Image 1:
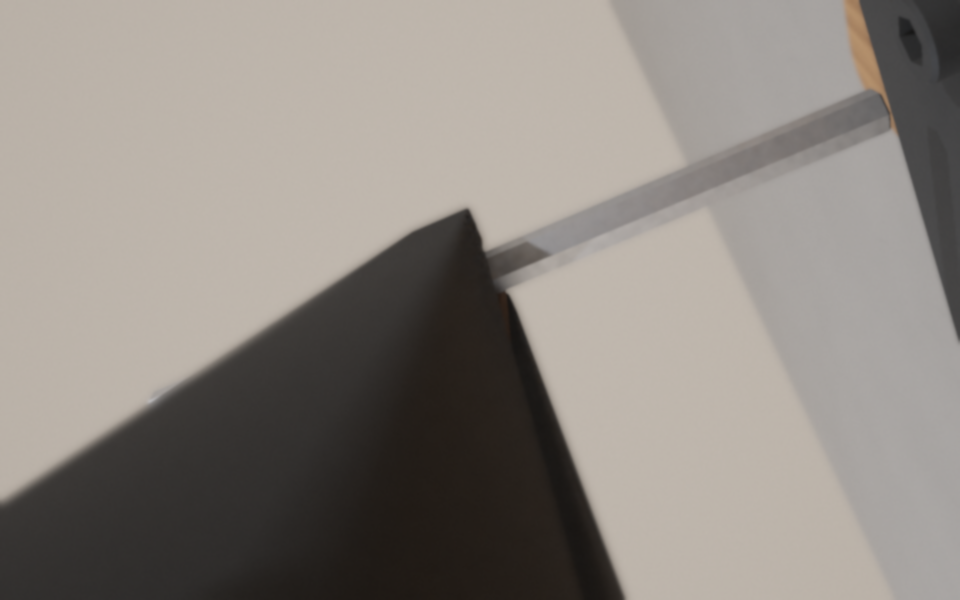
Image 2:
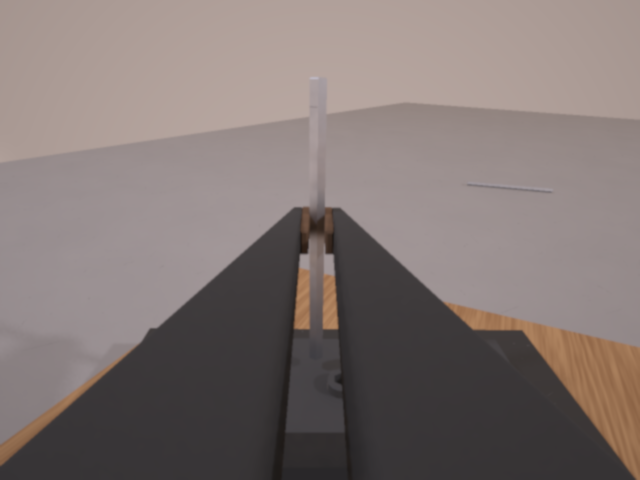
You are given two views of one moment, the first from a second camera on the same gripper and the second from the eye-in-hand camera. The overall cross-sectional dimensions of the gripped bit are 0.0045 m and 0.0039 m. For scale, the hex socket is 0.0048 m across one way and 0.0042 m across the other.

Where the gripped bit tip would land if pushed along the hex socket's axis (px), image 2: (315, 359)
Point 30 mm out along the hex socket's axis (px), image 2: (345, 287)
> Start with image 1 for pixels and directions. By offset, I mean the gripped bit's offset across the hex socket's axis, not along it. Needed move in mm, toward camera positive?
9.8 mm
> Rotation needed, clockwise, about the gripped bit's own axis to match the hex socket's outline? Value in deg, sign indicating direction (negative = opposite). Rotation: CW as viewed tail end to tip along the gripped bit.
0.0
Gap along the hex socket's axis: 0.0014 m
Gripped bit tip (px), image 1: (882, 108)
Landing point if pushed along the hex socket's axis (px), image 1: (897, 102)
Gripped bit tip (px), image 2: (315, 355)
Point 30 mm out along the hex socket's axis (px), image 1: (577, 183)
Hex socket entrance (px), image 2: (341, 378)
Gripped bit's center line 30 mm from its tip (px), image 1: (584, 233)
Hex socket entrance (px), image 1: (910, 41)
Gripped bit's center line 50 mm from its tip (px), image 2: (317, 197)
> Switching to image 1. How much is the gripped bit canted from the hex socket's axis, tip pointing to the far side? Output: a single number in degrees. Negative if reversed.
0.0
